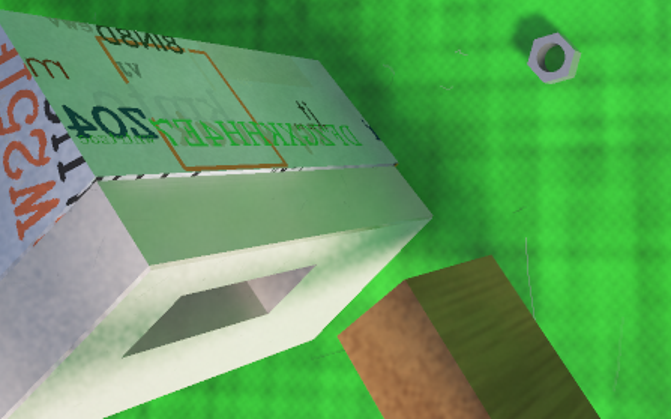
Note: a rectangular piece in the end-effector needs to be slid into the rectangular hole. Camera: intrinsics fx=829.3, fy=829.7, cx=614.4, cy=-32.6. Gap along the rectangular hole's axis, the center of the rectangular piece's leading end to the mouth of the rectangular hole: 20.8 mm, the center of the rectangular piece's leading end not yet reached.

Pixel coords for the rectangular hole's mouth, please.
(230, 305)

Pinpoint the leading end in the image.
(423, 290)

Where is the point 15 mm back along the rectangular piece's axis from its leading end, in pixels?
(477, 376)

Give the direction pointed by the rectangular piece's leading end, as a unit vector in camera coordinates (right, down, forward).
[-0.61, -0.73, 0.32]

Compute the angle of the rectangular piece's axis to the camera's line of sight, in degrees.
81°

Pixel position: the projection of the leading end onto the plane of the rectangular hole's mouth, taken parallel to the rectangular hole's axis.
(346, 188)

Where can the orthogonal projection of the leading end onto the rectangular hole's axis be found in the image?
(300, 413)

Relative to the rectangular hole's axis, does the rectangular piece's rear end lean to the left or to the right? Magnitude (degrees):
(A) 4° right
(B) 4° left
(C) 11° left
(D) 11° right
B

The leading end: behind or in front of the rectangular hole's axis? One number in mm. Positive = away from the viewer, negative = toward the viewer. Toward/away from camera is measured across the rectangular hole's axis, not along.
-13.3

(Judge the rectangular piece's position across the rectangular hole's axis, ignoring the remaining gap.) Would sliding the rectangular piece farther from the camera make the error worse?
No

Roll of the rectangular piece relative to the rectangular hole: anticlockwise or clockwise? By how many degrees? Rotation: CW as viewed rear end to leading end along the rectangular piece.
clockwise, 2°

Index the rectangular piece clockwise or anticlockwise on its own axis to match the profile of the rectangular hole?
anticlockwise

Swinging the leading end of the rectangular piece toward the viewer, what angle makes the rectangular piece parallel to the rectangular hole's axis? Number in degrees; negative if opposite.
-3

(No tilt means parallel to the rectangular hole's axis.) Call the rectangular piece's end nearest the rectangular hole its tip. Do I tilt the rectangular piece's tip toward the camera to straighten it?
No.

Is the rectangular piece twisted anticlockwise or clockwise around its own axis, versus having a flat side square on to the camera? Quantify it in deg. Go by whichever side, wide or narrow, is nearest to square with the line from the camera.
anticlockwise, 25°

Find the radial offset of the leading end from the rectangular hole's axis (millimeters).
27.0 mm
